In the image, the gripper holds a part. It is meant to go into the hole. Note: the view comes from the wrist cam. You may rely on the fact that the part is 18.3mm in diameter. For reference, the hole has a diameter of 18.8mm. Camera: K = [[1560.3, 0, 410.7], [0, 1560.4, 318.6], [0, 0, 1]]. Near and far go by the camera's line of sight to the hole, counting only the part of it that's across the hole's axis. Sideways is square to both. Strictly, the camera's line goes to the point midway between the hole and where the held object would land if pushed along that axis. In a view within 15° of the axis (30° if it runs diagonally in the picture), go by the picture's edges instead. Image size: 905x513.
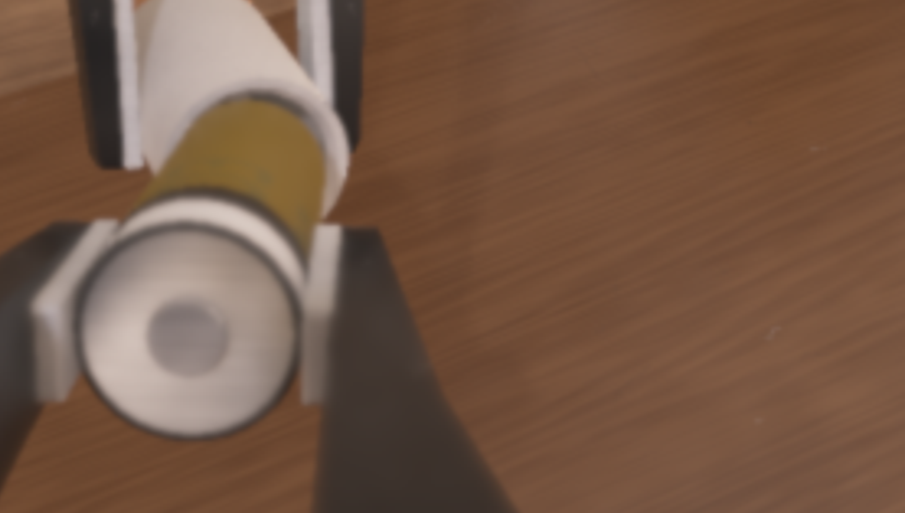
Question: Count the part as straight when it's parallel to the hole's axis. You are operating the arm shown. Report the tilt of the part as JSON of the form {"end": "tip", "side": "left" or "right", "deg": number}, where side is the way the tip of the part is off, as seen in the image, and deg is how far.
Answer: {"end": "tip", "side": "right", "deg": 9}
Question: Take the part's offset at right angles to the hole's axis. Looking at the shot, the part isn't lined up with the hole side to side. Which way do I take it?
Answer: Right
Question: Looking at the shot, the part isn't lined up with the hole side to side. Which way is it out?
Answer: Left
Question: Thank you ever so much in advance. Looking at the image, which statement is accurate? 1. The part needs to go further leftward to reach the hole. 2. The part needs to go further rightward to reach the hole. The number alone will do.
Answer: 2
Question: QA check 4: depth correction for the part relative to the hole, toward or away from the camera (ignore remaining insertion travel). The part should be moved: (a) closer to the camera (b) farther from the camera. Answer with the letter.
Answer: b
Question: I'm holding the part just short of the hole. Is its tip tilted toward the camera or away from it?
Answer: Away from the camera.
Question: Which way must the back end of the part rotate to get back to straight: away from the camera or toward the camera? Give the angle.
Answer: Away from the camera, 21°
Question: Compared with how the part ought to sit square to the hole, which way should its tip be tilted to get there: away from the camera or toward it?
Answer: Toward it
